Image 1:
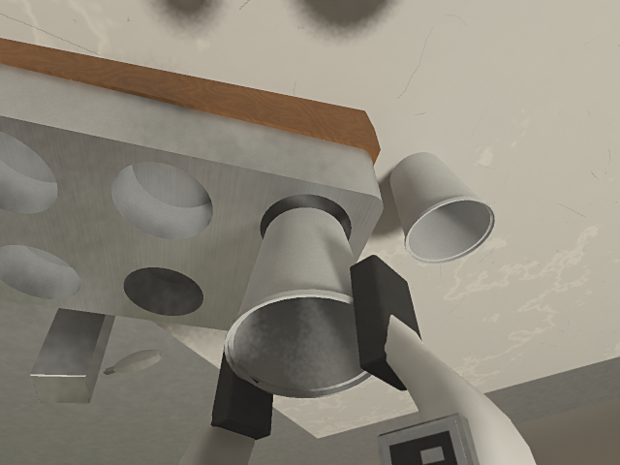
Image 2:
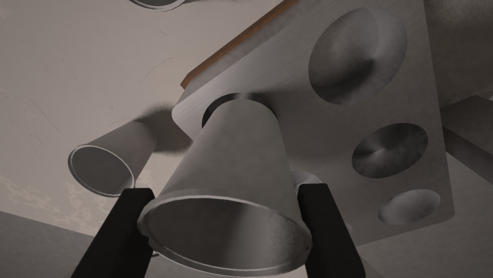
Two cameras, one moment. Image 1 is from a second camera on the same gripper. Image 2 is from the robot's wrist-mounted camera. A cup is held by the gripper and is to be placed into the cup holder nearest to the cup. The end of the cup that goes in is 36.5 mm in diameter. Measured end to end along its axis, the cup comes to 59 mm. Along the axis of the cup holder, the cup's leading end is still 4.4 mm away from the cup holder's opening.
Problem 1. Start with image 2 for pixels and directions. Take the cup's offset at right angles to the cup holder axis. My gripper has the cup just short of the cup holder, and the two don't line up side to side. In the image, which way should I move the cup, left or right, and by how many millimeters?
Left, 2 mm
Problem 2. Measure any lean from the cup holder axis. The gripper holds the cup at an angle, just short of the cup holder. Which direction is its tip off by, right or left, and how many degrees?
Right, 5 degrees
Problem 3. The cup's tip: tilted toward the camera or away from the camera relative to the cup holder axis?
Toward
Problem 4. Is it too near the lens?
Yes
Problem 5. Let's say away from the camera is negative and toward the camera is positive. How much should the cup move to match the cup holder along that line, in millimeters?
-2 mm
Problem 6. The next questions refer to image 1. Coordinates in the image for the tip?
(304, 242)
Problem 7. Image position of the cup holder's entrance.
(305, 231)
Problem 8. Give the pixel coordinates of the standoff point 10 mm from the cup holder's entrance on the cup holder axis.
(305, 246)
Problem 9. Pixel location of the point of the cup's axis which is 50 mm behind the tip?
(307, 331)
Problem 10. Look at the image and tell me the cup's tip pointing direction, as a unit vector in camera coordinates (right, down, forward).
[-0.02, -0.58, 0.82]
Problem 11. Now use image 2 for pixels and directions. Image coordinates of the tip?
(243, 130)
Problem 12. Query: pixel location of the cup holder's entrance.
(240, 128)
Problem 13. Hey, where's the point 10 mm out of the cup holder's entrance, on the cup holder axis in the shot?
(239, 139)
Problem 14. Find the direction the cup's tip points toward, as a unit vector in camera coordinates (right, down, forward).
[0.10, -0.64, 0.76]
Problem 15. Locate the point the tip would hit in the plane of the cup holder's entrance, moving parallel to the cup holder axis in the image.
(244, 126)
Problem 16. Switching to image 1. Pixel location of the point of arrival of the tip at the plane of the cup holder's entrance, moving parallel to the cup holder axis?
(304, 235)
